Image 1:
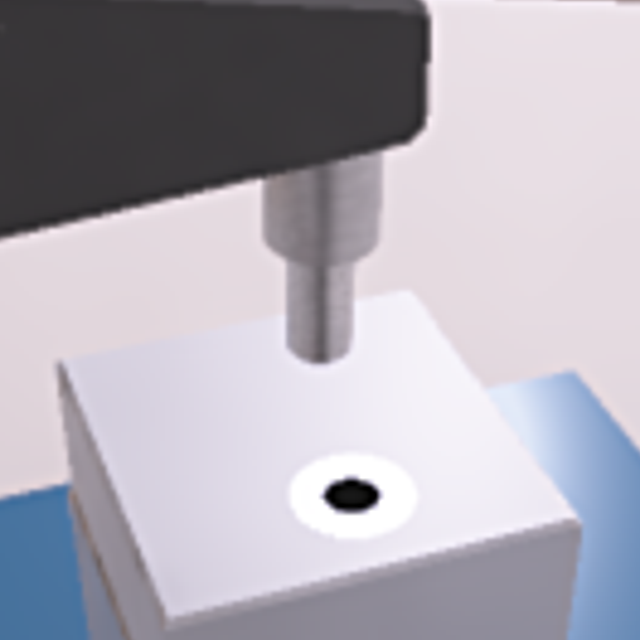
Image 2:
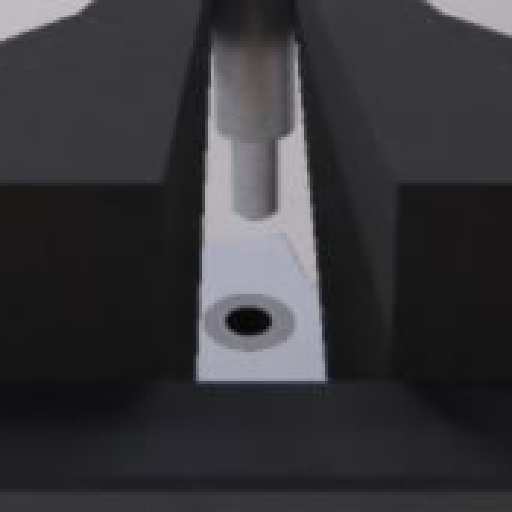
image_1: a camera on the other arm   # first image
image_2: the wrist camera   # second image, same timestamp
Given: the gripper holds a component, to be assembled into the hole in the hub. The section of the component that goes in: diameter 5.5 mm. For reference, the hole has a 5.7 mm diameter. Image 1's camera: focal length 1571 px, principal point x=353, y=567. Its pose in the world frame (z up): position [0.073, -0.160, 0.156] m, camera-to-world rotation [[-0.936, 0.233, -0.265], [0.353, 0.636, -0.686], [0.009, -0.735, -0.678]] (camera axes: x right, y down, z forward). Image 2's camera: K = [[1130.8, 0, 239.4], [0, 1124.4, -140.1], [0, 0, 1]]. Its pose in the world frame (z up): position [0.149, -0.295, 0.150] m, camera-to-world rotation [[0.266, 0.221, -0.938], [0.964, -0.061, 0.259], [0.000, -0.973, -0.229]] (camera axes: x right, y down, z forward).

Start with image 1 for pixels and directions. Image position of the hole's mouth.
x=352, y=495
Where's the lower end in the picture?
x=319, y=352
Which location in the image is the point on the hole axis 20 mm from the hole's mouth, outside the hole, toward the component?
x=354, y=308
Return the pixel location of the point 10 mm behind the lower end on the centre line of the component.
x=321, y=246
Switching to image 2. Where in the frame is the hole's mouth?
x=248, y=321
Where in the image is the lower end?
x=256, y=212
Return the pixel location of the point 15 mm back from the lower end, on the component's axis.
x=254, y=91
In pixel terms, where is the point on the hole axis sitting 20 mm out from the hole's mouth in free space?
x=249, y=171
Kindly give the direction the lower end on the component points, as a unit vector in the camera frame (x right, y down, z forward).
[0.01, 0.98, 0.21]
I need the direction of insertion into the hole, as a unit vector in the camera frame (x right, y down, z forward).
[0.00, 0.97, 0.23]
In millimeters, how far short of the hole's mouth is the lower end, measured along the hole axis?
16.4 mm
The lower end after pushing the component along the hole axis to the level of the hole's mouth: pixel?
x=255, y=336
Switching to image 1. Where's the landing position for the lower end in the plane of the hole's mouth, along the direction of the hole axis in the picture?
x=320, y=502
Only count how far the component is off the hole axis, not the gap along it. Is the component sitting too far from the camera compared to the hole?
No
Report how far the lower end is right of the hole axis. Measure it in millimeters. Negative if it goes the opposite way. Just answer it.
-2.9
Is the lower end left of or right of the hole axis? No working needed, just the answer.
Left
